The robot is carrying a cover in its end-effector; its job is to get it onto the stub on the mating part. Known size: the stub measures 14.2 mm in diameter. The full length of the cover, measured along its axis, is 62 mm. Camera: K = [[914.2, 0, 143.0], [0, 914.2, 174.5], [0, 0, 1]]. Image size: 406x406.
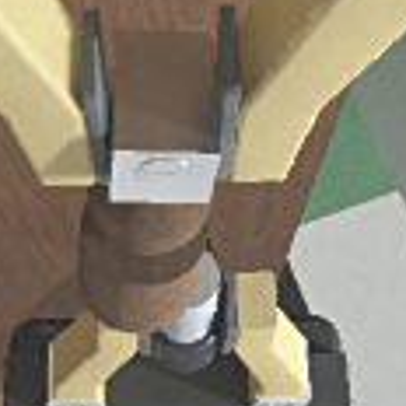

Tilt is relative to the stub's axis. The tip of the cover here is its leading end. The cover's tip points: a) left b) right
a
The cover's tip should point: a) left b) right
b
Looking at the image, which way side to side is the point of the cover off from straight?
Left
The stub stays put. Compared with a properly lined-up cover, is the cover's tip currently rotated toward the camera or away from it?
The tip is rotated 10° toward the camera.
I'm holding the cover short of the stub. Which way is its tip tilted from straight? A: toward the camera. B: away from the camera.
A
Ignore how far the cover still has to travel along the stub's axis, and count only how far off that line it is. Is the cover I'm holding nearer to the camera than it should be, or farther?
It's nearer than it should be.
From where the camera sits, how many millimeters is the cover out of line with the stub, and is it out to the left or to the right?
10.5 mm, to the left
